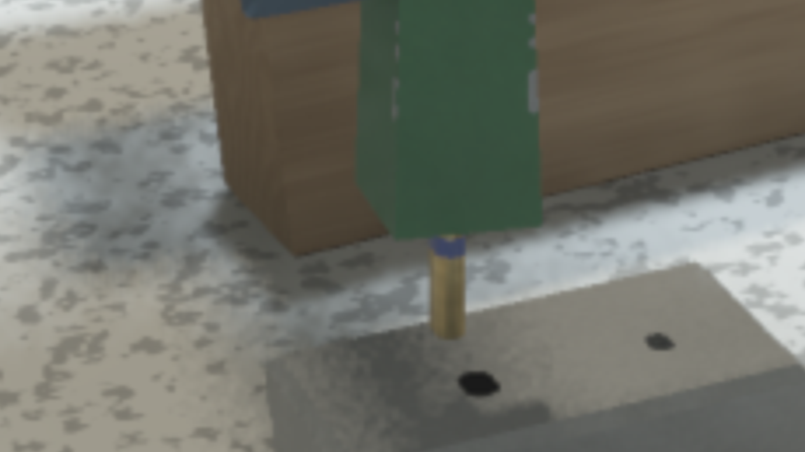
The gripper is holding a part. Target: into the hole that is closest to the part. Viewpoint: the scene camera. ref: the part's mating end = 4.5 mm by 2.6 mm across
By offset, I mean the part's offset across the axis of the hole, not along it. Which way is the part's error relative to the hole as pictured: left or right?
Left
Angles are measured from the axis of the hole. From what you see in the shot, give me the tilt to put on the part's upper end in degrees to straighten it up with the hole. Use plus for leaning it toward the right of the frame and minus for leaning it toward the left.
-5.2°
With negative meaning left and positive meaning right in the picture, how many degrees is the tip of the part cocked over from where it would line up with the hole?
-5.2°
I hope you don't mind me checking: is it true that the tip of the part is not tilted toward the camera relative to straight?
No
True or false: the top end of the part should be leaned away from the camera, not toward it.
False
